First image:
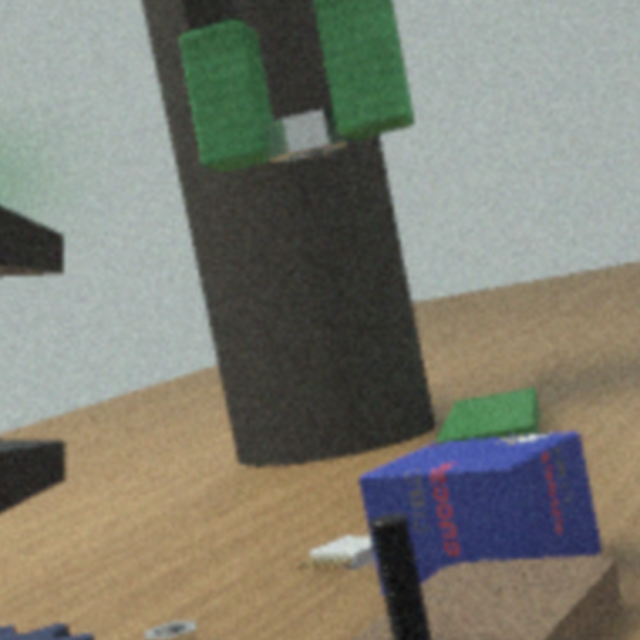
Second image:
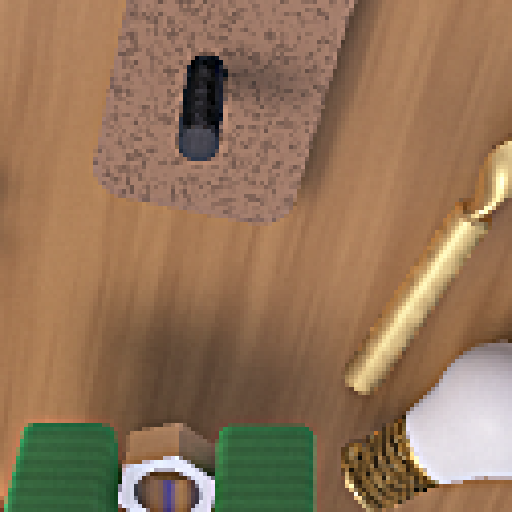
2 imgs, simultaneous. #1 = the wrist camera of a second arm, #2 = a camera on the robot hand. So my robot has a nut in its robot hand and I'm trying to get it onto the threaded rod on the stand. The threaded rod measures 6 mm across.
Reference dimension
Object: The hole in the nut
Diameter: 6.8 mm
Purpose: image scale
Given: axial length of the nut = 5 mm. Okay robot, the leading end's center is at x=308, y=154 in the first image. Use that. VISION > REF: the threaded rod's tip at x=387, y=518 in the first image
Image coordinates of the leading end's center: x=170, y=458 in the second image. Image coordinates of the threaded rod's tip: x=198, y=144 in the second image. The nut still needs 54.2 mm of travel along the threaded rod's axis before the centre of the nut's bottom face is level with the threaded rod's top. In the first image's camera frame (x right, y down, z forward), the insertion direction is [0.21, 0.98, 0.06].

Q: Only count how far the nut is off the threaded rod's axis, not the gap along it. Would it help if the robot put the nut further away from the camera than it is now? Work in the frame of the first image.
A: Yes
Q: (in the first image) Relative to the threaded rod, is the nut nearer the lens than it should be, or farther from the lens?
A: Nearer
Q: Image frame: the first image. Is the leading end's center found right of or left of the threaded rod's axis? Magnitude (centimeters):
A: Left, 0.09 cm
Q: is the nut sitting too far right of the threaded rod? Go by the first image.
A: no
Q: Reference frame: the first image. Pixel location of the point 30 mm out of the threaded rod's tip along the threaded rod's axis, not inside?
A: x=347, y=318
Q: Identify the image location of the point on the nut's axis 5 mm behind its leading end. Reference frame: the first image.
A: x=301, y=119
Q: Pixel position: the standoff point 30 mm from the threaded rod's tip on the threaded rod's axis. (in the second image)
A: x=182, y=281
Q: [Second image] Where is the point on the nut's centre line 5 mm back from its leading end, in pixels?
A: x=167, y=492
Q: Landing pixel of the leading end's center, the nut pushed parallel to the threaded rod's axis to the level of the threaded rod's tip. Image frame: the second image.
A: x=200, y=174
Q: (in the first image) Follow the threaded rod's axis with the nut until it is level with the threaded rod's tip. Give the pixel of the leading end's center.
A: x=382, y=526
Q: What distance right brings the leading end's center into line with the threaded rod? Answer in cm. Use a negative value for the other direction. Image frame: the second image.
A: -0.07
